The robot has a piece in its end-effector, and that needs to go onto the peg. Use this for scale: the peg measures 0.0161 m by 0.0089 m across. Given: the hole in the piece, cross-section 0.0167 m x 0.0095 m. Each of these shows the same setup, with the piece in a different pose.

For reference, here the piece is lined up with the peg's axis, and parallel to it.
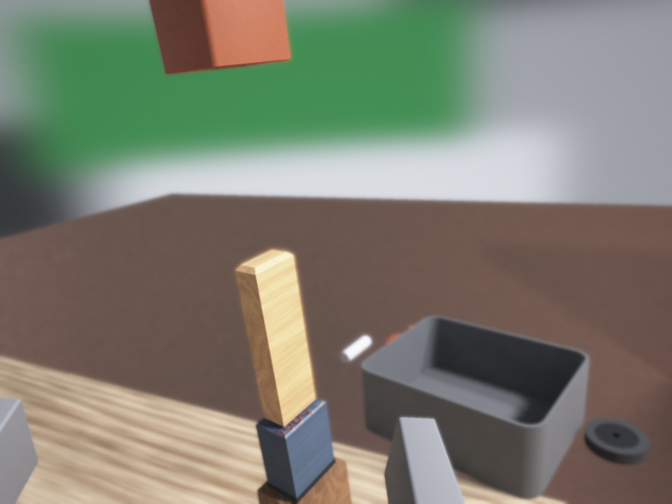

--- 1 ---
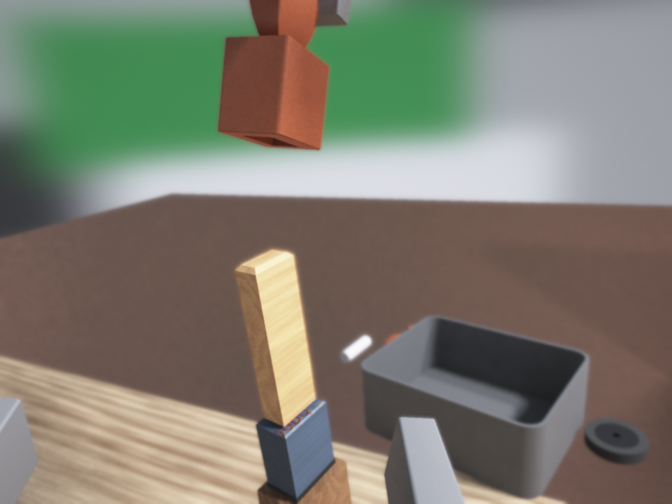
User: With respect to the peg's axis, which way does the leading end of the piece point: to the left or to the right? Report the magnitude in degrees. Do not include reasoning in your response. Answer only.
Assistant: Left, 15.0°
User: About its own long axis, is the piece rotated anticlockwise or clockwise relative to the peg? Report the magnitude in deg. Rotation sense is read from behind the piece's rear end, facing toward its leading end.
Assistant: Anticlockwise, 14.1°
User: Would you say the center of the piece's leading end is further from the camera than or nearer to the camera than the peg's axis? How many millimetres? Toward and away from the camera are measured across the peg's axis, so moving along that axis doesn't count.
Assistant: Further, 8 mm
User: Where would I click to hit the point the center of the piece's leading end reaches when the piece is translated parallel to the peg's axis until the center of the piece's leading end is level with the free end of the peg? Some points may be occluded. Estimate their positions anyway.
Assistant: (288, 246)

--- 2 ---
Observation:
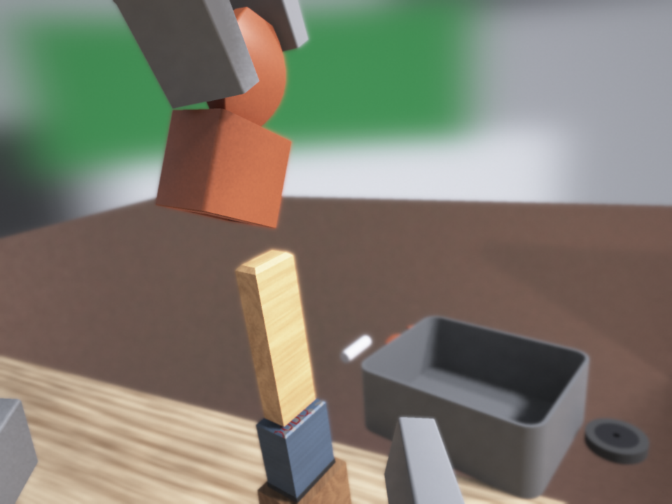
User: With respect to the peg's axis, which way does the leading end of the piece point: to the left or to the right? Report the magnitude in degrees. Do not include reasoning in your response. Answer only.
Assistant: Left, 20.9°
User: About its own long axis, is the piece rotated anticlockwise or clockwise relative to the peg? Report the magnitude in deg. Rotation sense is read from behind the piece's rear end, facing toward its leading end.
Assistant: Anticlockwise, 2.8°
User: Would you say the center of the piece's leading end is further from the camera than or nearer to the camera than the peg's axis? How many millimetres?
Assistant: Nearer, 7 mm
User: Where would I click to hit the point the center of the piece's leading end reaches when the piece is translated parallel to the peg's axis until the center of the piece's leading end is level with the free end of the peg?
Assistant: (229, 273)

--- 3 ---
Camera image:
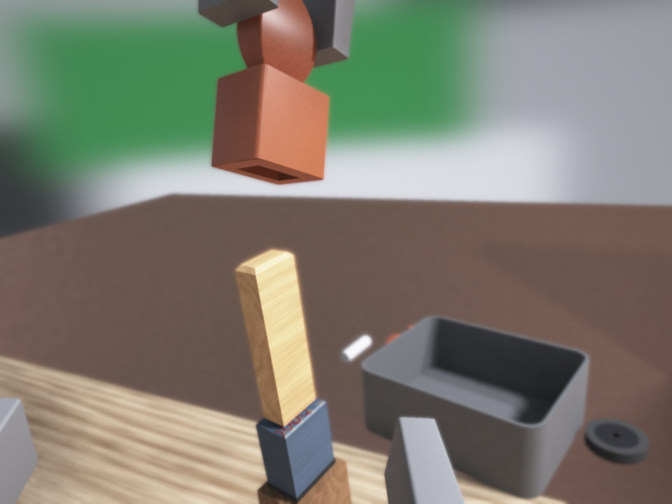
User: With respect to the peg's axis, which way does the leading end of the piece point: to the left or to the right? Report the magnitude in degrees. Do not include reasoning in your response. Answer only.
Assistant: Left, 13.4°
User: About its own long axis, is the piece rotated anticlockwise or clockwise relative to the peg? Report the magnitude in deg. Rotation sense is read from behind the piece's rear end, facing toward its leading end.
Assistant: Clockwise, 1.0°
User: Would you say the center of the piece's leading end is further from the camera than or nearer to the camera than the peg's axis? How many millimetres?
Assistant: Further, 3 mm
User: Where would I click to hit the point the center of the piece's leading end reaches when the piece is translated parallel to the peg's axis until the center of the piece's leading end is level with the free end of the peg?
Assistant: (281, 252)

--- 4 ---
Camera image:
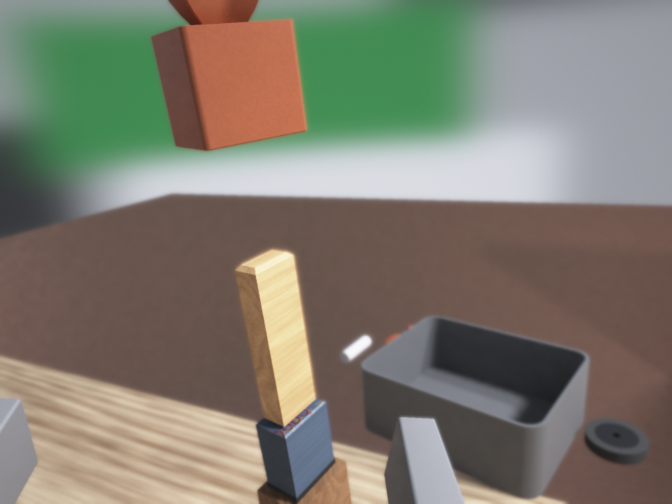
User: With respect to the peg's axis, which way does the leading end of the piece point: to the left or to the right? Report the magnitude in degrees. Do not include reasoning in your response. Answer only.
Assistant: 0.0°
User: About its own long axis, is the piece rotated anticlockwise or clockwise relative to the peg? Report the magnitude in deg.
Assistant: Clockwise, 16.0°
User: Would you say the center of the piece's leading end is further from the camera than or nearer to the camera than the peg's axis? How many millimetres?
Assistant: Nearer, 14 mm
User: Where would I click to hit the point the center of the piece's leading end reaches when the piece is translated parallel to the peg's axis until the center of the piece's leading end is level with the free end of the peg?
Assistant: (265, 275)

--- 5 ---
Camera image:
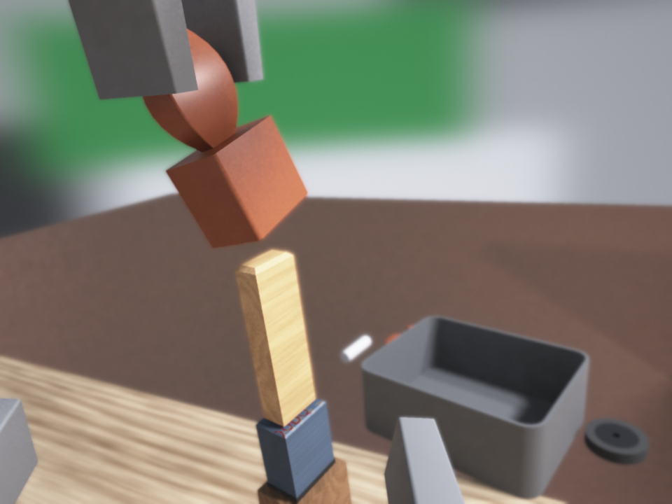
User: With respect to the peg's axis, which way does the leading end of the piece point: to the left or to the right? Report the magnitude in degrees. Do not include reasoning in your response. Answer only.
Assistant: Right, 17.9°
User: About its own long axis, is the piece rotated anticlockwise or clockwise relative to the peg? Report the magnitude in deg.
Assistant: Anticlockwise, 6.8°
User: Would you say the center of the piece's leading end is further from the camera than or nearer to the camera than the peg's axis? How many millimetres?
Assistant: Further, 1 mm
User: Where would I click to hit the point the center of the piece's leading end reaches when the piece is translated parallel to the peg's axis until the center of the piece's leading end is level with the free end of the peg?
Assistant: (268, 256)

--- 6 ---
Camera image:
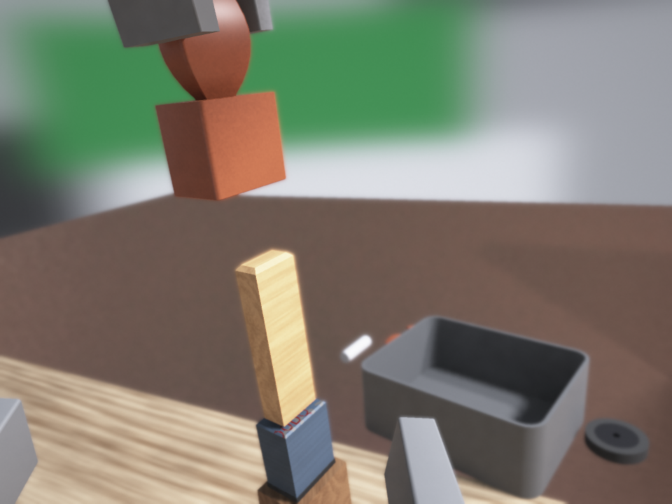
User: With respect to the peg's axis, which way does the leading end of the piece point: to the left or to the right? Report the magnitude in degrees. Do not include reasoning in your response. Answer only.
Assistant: Left, 0.8°
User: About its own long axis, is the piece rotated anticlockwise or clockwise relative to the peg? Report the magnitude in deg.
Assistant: Clockwise, 0.3°
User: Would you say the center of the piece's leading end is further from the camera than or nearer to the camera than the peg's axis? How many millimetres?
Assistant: Further, 5 mm
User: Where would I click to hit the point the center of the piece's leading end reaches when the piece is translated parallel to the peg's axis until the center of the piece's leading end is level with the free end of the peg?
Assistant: (245, 255)

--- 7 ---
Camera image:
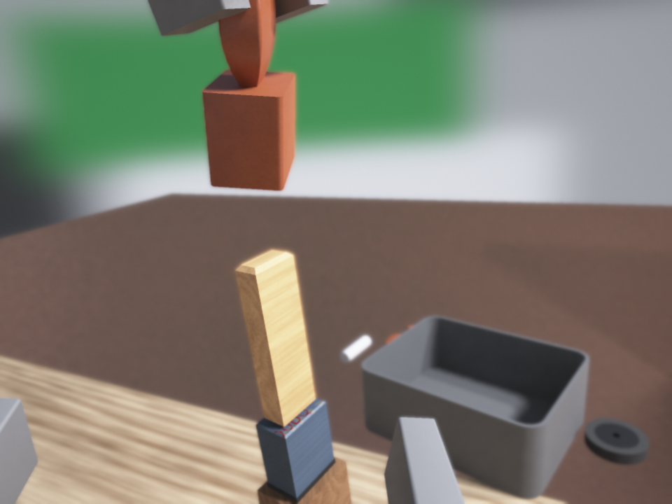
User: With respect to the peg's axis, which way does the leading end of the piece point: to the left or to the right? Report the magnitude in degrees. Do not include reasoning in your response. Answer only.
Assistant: Left, 6.9°
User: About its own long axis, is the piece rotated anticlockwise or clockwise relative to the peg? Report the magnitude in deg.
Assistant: Anticlockwise, 33.8°
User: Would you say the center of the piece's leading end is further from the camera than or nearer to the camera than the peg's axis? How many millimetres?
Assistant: Further, 6 mm
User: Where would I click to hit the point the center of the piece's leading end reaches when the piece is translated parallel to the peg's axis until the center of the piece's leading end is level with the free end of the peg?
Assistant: (269, 250)
